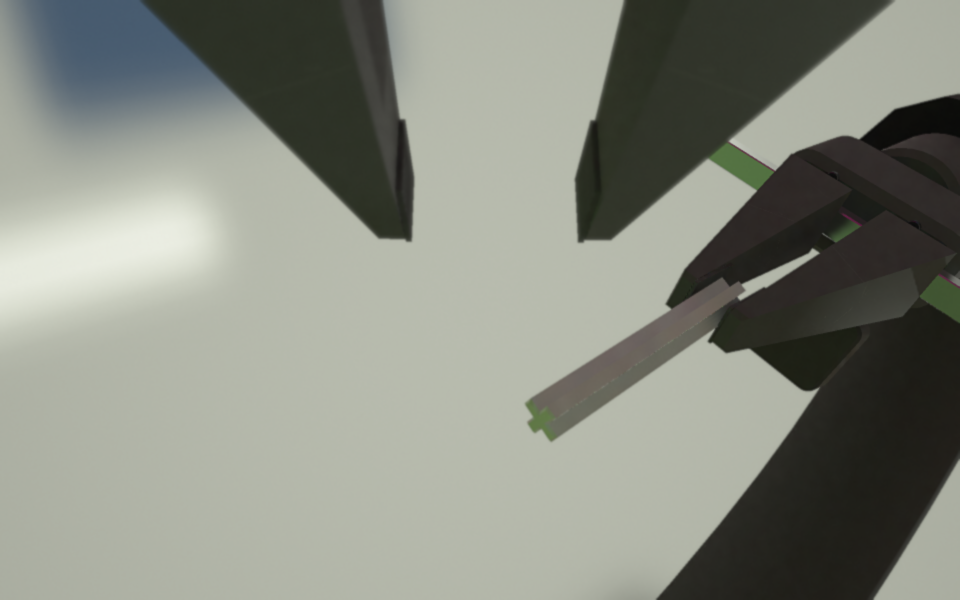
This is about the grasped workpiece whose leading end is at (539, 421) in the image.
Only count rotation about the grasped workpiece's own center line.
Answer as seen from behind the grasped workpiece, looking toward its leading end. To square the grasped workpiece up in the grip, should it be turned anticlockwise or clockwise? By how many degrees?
19.1° clockwise
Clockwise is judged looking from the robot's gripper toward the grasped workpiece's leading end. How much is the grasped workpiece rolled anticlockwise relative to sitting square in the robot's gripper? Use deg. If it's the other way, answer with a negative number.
19.1
